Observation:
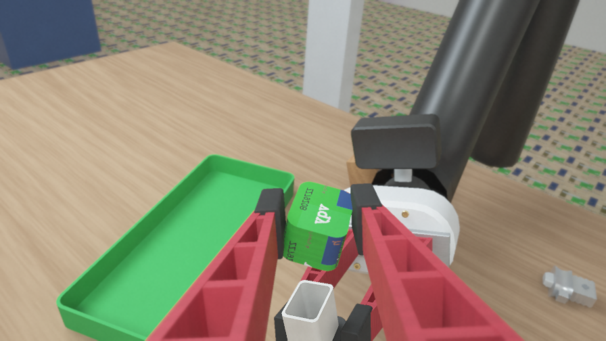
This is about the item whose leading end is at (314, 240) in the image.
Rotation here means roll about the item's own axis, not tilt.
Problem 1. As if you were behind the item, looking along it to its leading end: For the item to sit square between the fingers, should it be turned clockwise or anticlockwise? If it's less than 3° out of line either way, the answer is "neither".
Anticlockwise

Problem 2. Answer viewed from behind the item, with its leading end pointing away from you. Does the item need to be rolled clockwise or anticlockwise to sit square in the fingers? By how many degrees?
13° anticlockwise

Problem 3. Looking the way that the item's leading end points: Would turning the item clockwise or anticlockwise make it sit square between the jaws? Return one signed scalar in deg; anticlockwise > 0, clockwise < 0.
13

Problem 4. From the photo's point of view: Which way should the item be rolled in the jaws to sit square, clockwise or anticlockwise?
Anticlockwise
